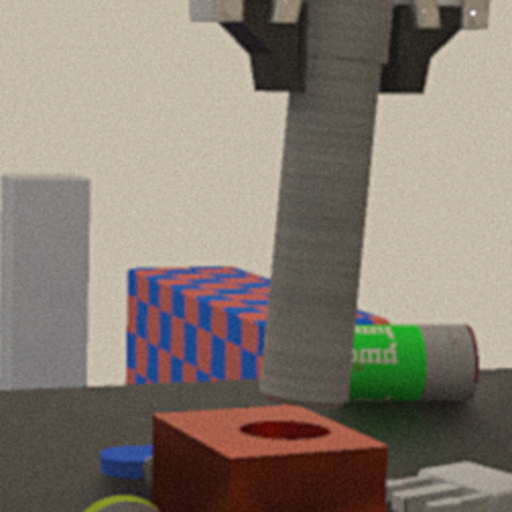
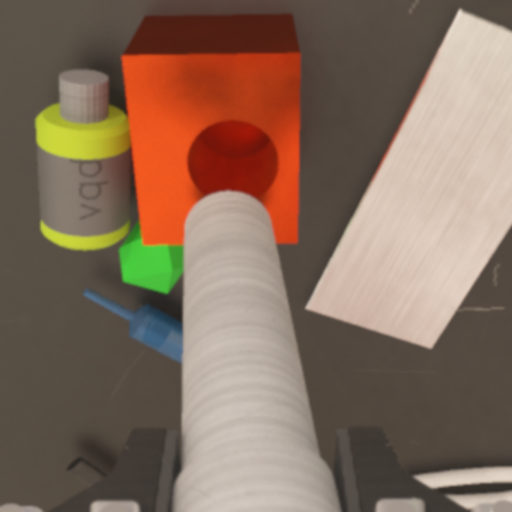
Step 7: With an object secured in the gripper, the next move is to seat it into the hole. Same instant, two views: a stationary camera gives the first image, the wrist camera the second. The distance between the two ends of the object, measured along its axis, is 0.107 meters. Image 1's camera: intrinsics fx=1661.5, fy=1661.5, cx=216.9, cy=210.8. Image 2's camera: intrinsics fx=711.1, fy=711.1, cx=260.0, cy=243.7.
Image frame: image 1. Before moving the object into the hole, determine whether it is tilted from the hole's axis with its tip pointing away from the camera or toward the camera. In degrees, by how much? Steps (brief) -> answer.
If it were straight, the object would be seen about 79° from end-on
It's seen about 81° from end-on
Its rear end leans 81 - 79 = 2° away from the camera, so its tip points toward the camera
Answer: Toward, 2°
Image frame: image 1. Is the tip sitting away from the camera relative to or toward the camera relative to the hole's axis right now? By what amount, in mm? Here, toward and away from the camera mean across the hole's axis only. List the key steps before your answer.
Image 1: tip at (302, 401), hole at (284, 430)
Image 2: tip at (228, 227), hole at (233, 163)
Let g be the gap along the axis, d the offset away from image 1's camera, and s the offset to the right in image 1
s ≈ 4.7 mm
In image 1 it looks 7.7 mm out along the axis: 0.98 g + 0.21 d = 7.7
In image 2 it looks 17.1 mm out along the axis: 0.41 g - 0.85 d + 0.32 s = 17.1
Solving: g = 10.7 mm, d = -13.2 mm
Answer: Toward, 13.2 mm
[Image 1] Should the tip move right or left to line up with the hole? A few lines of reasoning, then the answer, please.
Tip at (302, 401), hole at (284, 430)
Gap along the axis ≈ 10.8 mm
Pushed straight in, it lands at (301, 441)
Its miss has a component of 17.4 px right
Scale that way ≈ 3.72 px/mm
Offset = 17.4 / 3.72 = 4.7 mm
Answer: Left
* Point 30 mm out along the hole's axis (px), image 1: (287, 321)
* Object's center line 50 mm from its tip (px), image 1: (321, 213)
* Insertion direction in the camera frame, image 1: [-0.02, 1.00, 0.08]
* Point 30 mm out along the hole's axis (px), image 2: (229, 215)
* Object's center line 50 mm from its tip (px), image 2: (239, 341)
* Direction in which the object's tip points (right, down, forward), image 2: [-0.09, -0.50, 0.86]
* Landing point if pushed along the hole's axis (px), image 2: (229, 208)
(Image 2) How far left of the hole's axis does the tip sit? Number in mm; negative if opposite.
+0.3
